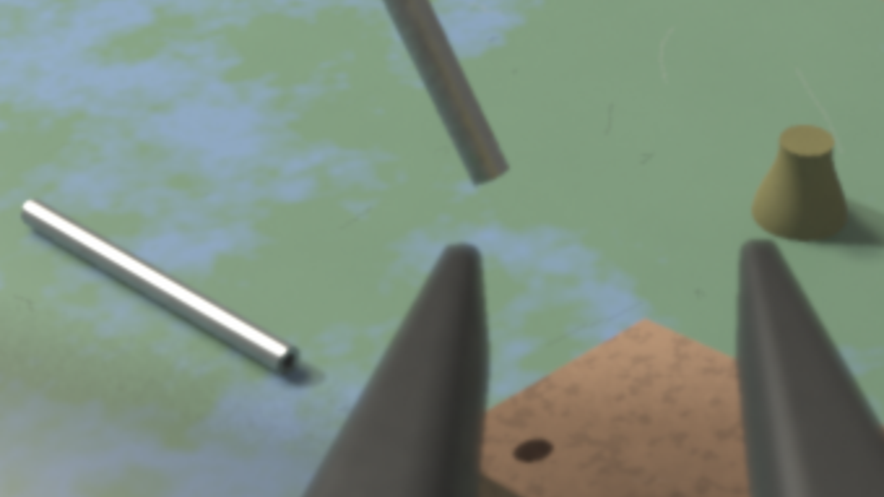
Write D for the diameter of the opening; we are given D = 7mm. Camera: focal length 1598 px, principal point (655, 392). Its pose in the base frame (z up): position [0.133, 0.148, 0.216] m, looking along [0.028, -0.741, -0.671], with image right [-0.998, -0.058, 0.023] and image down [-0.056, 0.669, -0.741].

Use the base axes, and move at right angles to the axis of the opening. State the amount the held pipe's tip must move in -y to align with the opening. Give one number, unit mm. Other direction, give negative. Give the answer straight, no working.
-2.8

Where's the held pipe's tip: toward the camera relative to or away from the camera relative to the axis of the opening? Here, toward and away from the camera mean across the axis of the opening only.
Away

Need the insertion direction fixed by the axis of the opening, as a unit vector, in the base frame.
[-0.16, 0.15, -0.98]

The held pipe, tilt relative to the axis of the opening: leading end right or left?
Right

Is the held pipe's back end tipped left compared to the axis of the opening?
Yes

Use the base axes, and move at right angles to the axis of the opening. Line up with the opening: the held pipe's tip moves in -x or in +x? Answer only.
+x

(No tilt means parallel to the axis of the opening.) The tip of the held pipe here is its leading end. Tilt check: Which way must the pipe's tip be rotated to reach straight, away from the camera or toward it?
The tip must be rotated 11° away from the camera.

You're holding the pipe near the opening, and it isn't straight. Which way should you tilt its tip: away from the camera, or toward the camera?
away

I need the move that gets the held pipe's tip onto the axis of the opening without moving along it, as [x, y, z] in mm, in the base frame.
[1.6, 2.8, 0.2]

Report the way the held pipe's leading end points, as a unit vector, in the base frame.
[-0.43, 0.26, -0.87]

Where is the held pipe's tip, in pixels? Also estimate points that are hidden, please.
(491, 175)

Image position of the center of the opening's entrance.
(533, 450)

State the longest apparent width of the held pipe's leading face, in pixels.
40 px

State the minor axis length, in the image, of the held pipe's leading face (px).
9 px

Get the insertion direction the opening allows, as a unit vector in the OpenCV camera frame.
[0.12, 0.83, 0.54]

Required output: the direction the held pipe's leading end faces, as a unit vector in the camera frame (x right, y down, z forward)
[0.39, 0.84, 0.38]

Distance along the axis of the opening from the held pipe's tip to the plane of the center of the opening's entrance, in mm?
50.0 mm

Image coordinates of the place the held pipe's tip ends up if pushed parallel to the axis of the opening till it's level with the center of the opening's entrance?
(544, 440)
